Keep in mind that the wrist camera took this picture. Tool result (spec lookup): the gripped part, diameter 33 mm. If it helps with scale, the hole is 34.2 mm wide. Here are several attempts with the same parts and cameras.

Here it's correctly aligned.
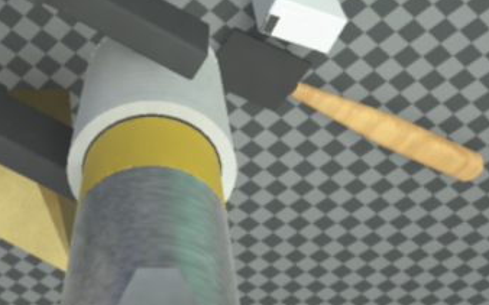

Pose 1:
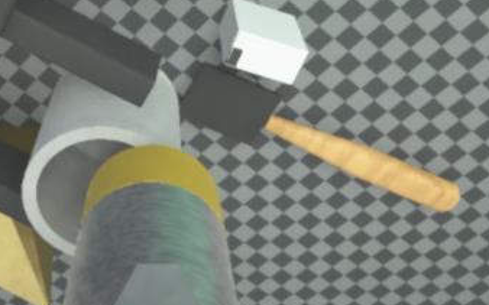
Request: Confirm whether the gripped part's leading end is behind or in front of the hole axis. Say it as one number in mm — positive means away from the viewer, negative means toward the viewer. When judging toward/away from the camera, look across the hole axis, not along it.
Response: -2
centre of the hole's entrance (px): [103, 197]

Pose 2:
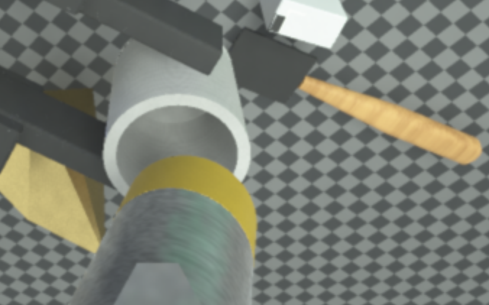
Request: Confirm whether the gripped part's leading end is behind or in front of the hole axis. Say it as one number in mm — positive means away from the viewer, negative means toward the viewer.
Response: 2
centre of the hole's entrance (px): [176, 157]

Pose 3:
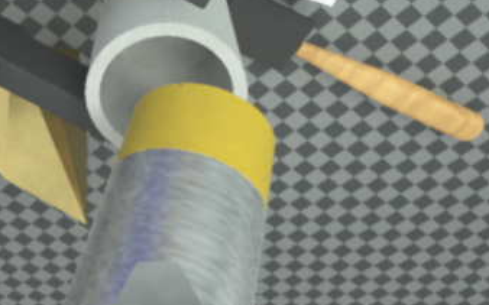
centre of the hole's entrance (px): [166, 95]

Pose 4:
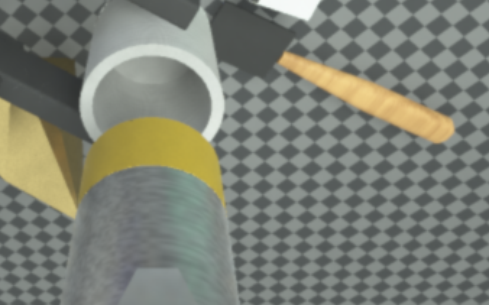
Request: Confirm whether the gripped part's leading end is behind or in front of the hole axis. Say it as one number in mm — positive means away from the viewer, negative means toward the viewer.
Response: 0
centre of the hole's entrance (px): [152, 108]

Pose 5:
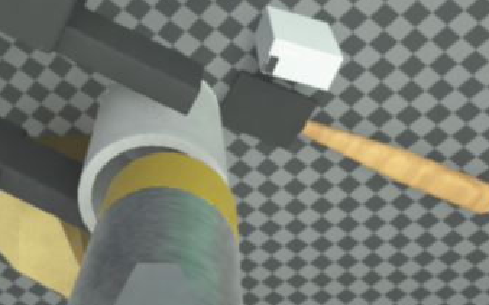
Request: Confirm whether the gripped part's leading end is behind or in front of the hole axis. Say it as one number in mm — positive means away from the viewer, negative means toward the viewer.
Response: -5
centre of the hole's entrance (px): [153, 200]

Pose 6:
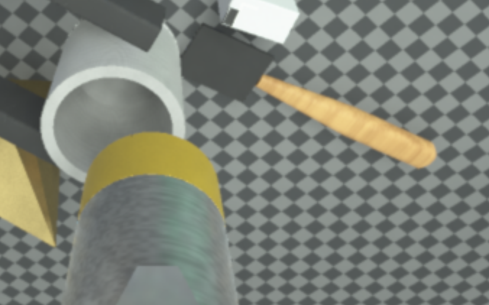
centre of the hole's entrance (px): [113, 130]

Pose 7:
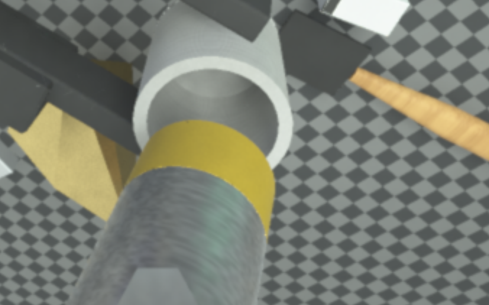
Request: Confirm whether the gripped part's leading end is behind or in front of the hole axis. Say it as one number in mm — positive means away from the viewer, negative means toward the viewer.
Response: 5
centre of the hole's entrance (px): [211, 126]
